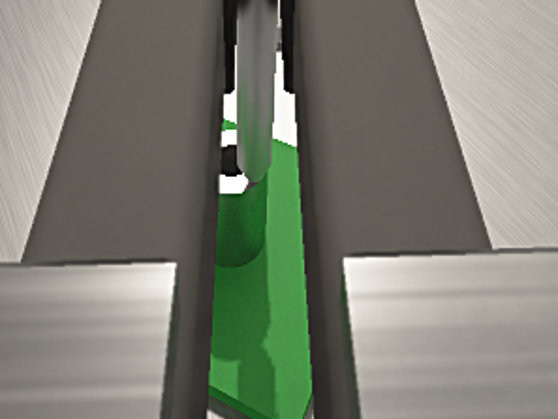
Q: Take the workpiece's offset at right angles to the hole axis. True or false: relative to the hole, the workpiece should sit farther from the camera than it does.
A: True
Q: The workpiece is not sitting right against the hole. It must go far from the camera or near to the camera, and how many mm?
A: Far from the camera, by 4.7 mm.
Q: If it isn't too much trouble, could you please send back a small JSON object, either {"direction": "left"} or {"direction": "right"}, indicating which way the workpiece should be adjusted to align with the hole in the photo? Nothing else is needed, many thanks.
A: {"direction": "left"}
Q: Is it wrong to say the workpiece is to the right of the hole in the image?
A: No
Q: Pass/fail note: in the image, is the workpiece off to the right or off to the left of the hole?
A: Off to the right
